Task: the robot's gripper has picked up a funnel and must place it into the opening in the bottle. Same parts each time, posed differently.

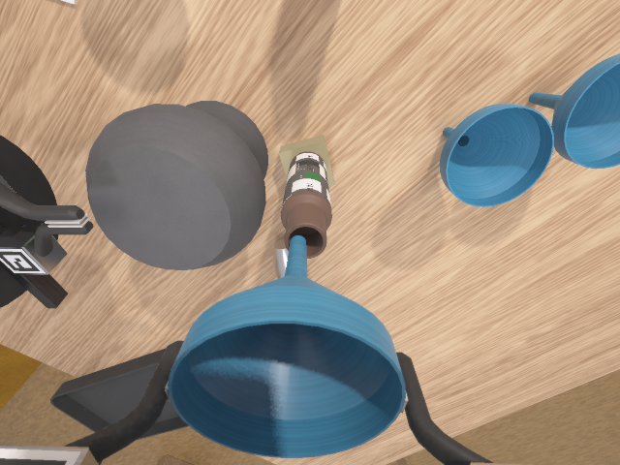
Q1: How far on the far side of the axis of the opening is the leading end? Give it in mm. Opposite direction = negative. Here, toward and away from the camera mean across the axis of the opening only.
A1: -0.7

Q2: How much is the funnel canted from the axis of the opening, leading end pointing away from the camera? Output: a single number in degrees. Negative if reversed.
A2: 0.0

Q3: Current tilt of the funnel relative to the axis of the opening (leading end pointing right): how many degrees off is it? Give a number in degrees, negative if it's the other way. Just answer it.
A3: 0.0

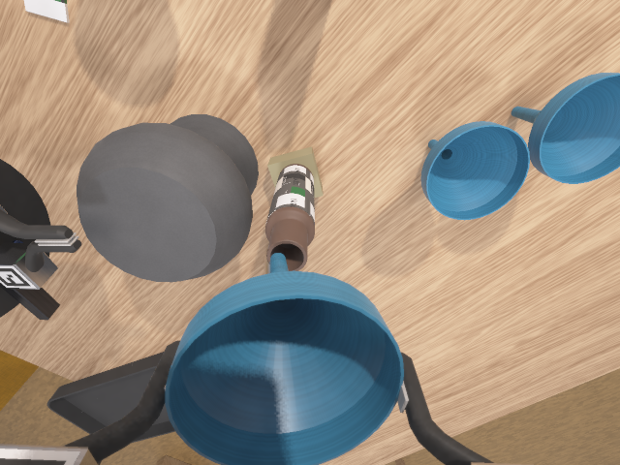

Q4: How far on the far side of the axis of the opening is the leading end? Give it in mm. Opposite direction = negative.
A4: -0.9

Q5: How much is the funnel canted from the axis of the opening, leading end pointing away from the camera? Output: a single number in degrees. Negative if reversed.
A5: 10.1

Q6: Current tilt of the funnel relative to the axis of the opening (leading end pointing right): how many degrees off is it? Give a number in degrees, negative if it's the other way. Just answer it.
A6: -6.8

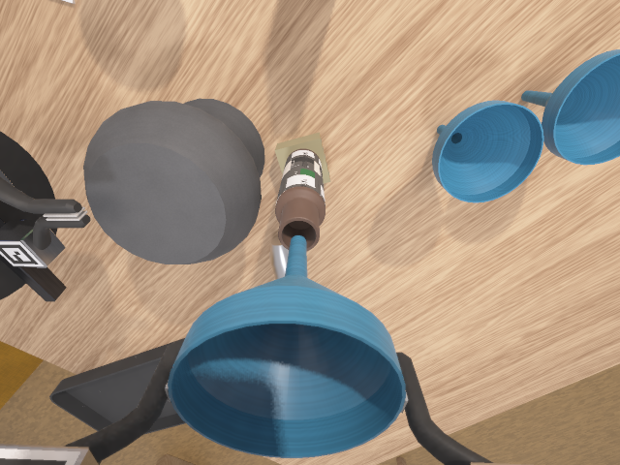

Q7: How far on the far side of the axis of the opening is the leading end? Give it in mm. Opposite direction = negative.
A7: 0.0

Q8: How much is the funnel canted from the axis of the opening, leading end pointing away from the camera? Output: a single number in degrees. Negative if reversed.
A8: 0.0

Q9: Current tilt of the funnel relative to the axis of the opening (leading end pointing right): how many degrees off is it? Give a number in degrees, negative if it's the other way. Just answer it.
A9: 0.0

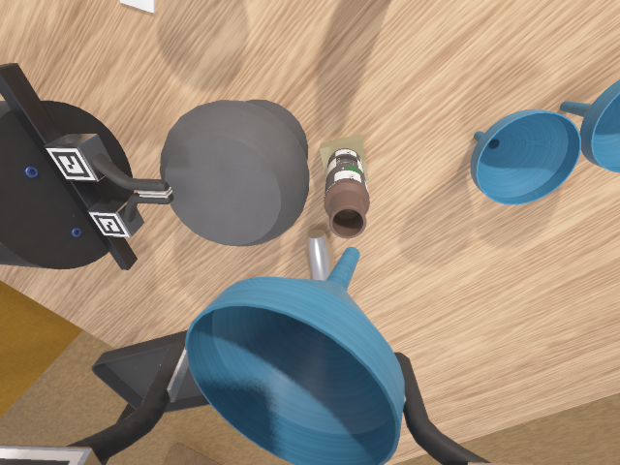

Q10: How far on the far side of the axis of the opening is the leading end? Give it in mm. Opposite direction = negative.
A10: 1.0

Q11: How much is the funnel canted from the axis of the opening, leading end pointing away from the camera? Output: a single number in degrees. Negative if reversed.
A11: 4.7

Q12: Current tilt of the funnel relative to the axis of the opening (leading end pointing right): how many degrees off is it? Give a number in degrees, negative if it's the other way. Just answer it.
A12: 15.9
